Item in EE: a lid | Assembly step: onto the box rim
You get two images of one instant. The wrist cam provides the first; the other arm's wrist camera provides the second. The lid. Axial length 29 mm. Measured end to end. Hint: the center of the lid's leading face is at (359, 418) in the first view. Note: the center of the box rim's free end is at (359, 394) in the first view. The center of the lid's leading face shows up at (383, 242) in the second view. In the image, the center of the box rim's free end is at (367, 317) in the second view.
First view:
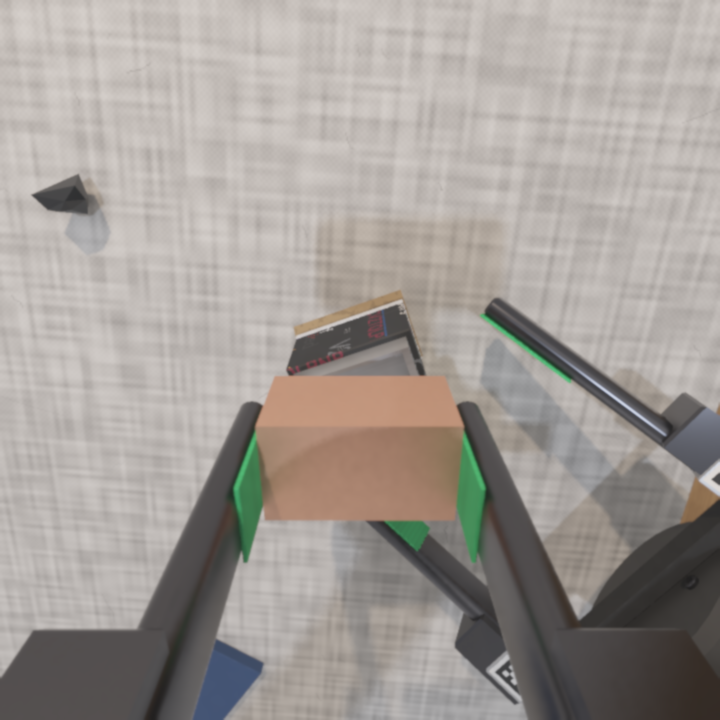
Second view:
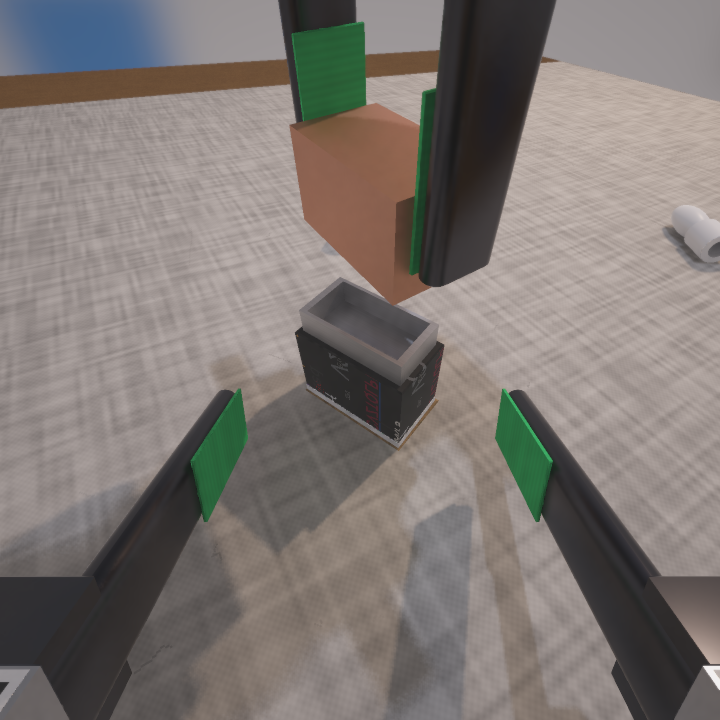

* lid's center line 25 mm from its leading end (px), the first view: (359, 466)
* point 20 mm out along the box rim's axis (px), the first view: (359, 422)
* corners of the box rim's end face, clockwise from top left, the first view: (290, 386), (408, 347), (427, 402), (314, 438)
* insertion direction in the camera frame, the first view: [0.00, -0.40, 0.92]
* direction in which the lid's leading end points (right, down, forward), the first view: [0.00, -0.40, 0.92]
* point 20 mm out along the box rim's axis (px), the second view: (366, 271)
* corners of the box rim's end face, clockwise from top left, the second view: (299, 310), (340, 276), (439, 324), (401, 367)
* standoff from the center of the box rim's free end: 28.3 mm
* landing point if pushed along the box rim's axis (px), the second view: (382, 310)
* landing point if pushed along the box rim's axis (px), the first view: (359, 378)
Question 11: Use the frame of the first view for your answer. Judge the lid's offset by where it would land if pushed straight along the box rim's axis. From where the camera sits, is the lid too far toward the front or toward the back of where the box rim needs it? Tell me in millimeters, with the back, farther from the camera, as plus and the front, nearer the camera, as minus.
-6.5 mm
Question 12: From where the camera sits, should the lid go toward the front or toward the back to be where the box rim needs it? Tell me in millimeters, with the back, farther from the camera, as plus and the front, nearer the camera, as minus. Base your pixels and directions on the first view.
+6.5 mm
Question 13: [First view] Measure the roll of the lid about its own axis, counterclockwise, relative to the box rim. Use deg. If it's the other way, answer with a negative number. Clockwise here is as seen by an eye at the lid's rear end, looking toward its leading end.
-20
